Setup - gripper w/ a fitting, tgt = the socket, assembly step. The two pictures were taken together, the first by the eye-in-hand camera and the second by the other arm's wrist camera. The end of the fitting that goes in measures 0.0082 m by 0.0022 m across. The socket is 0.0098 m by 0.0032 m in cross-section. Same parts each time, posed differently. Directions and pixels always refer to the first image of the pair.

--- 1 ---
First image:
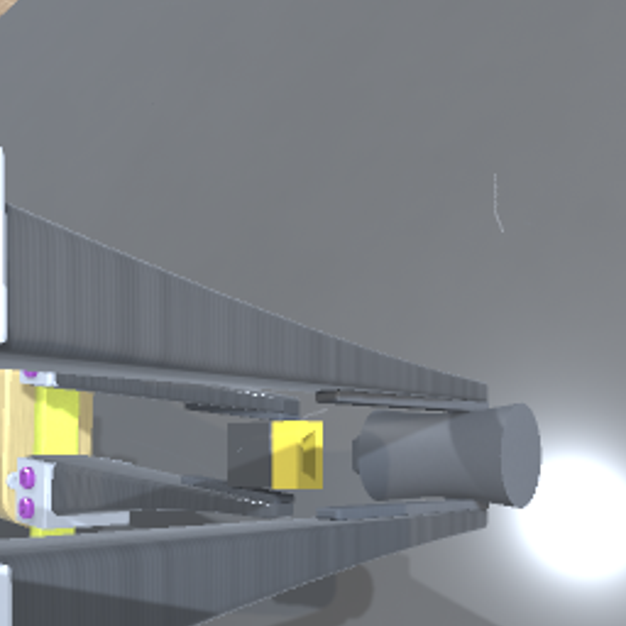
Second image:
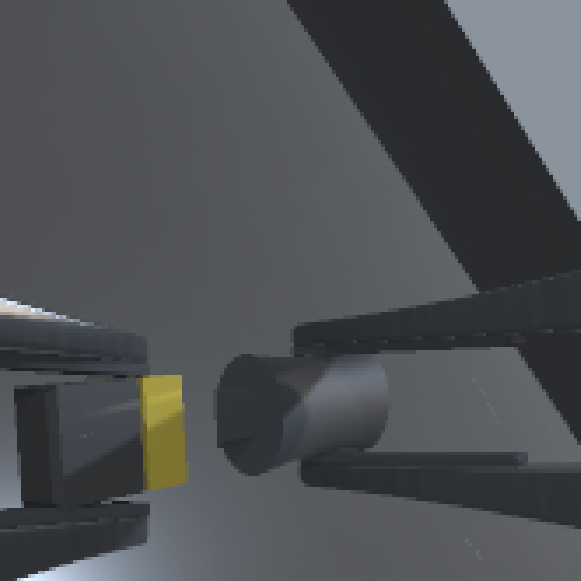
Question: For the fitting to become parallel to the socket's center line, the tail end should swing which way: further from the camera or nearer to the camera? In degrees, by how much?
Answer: 0 degrees
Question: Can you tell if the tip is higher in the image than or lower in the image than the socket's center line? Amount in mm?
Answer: 0.0 mm
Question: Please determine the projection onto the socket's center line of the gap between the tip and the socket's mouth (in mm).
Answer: 13.4 mm

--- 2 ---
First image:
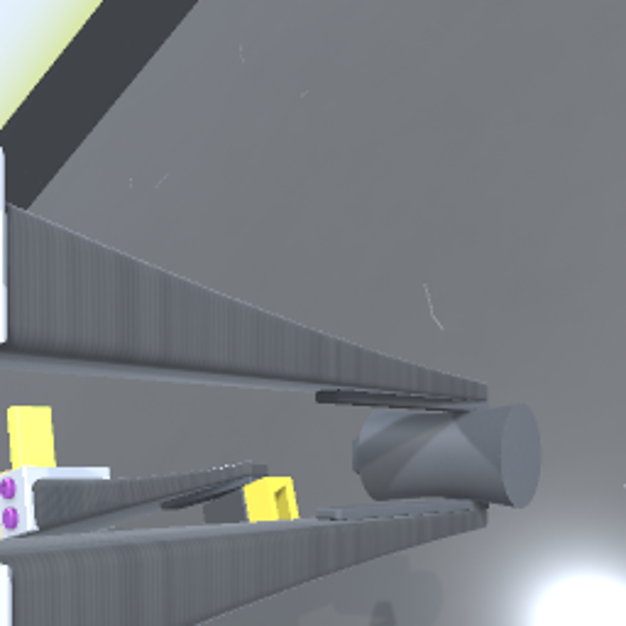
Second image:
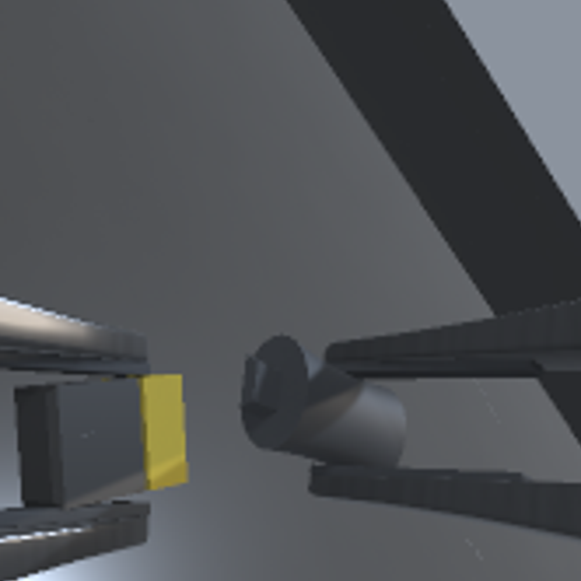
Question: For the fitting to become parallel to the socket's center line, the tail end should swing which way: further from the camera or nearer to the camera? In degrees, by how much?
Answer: Further, 5 degrees
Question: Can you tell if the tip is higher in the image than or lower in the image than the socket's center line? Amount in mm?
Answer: Higher, 4.2 mm
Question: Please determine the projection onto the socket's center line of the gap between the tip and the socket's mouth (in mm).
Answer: 22.2 mm
